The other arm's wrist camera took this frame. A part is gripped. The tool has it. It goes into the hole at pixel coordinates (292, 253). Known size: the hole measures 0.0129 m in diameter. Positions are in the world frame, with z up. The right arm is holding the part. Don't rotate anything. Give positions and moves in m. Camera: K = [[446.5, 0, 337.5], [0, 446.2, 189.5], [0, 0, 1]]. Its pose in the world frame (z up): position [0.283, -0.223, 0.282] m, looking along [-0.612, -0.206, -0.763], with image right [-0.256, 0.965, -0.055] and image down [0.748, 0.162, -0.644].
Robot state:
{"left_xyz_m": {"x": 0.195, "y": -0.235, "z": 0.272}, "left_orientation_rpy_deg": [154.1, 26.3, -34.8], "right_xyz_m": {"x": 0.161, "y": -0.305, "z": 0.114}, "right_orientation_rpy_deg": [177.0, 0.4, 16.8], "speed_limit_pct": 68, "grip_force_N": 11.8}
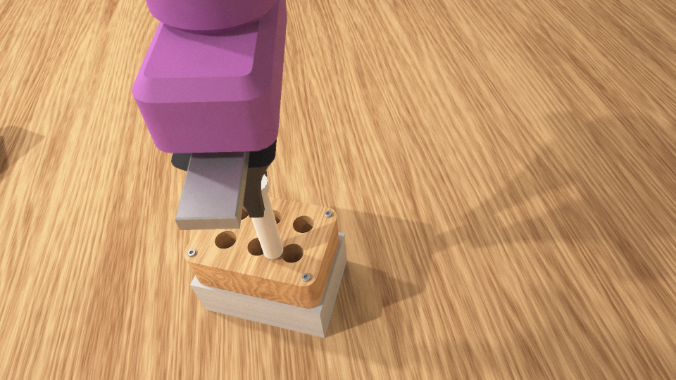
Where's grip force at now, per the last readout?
11.8 N

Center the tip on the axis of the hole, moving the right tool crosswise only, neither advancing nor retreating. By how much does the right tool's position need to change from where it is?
{"x": -0.002, "y": 0.010, "z": 0.000}

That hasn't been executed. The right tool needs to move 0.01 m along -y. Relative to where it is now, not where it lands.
{"x": 0.000, "y": -0.010, "z": 0.000}
